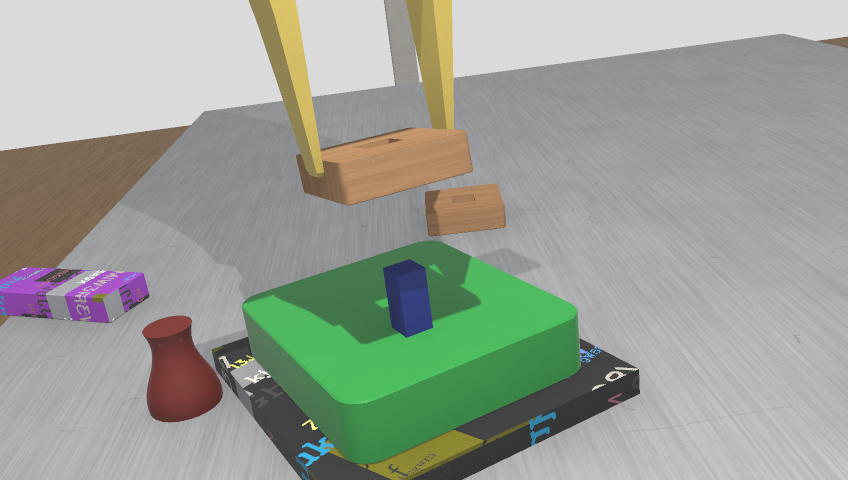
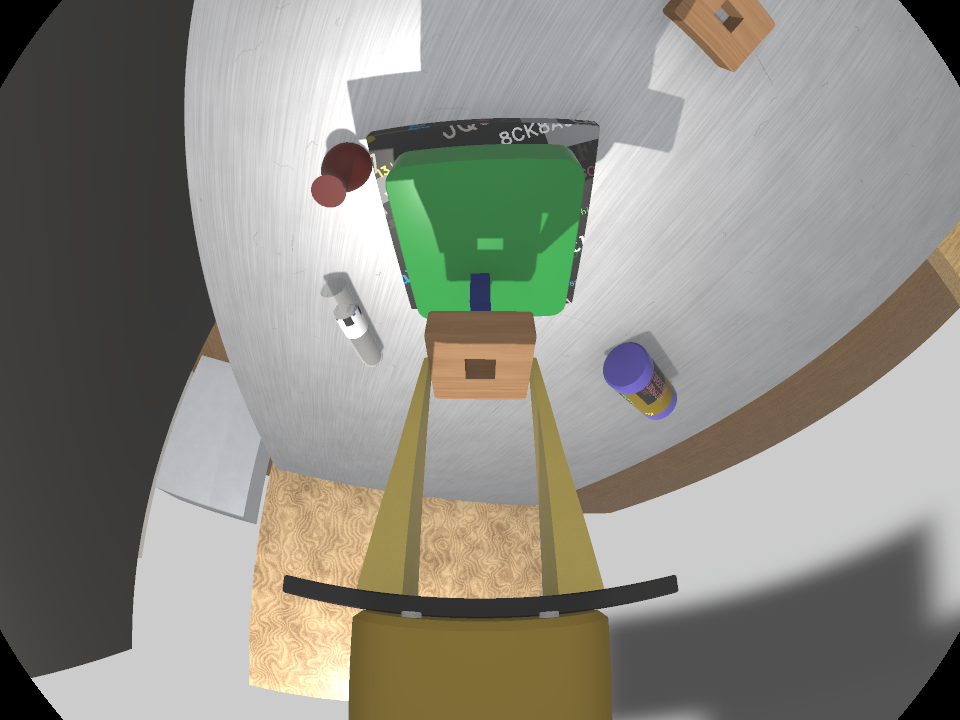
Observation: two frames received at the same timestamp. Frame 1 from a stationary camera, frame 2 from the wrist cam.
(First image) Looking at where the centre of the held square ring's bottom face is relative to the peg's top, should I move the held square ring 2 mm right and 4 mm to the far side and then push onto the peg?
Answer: No. That move goes the wrong way. Swing the held square ring's tail end 3° right and 6° to the near side, pivoting on its leading end. Roll it 3° counterclockwise, as seen from its tail end. Move the held square ring 2 mm right and 4 mm to the near side. Then slide it straight on.
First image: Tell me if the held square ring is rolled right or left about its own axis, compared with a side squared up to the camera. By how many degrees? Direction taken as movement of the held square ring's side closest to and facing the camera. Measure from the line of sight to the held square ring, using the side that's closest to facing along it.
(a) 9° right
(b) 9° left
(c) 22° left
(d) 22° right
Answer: d
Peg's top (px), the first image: (403, 267)
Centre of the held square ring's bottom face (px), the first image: (385, 182)
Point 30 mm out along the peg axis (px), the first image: (391, 180)
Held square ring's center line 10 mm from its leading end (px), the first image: (379, 151)
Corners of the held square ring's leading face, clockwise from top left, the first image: (302, 192), (416, 162), (475, 171), (348, 206)
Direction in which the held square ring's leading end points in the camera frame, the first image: [0.18, 0.95, 0.25]
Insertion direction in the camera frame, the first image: [0.12, 0.93, 0.35]
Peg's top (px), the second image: (480, 309)
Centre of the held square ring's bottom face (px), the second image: (480, 347)
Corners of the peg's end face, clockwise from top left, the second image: (469, 302), (490, 301), (491, 315), (471, 316)
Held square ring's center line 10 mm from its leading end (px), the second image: (480, 364)
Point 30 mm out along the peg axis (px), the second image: (480, 357)
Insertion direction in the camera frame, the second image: [0.00, -0.82, 0.58]
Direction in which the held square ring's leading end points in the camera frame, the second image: [0.01, -0.74, 0.67]
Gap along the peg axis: 28 mm
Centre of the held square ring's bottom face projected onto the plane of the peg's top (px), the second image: (480, 302)
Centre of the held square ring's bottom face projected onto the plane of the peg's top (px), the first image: (397, 263)
